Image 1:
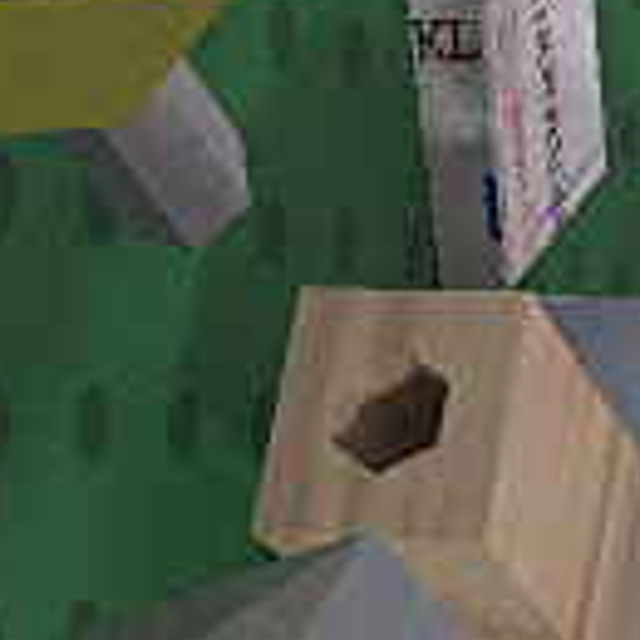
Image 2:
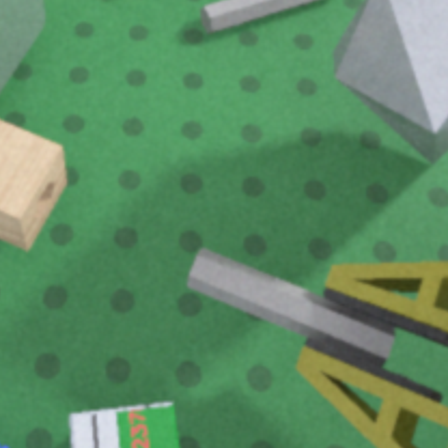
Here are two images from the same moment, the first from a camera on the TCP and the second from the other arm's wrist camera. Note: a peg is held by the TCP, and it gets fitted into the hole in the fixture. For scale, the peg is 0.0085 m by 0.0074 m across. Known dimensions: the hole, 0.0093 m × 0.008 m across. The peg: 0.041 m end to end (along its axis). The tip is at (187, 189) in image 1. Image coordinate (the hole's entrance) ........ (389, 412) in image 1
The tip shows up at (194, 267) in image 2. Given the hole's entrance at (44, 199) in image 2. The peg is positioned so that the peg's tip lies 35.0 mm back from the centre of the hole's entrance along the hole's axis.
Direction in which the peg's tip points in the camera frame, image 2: [-0.91, -0.33, 0.26]
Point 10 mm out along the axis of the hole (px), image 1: (341, 355)
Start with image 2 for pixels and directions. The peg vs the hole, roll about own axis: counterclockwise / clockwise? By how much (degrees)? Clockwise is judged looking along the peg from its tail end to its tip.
19° counterclockwise
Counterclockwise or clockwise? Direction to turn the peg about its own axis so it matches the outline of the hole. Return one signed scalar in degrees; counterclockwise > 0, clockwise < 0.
-19
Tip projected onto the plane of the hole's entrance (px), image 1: (377, 412)
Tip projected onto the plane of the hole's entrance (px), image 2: (45, 201)
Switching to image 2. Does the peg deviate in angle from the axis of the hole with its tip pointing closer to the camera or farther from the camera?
Farther
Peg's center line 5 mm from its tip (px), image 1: (158, 151)
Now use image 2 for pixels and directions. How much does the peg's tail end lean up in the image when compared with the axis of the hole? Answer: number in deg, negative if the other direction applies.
1
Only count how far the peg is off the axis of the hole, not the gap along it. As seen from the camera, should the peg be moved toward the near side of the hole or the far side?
near
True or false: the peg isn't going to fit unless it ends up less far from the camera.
True
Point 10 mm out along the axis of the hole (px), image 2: (86, 218)
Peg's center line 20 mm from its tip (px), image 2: (287, 305)
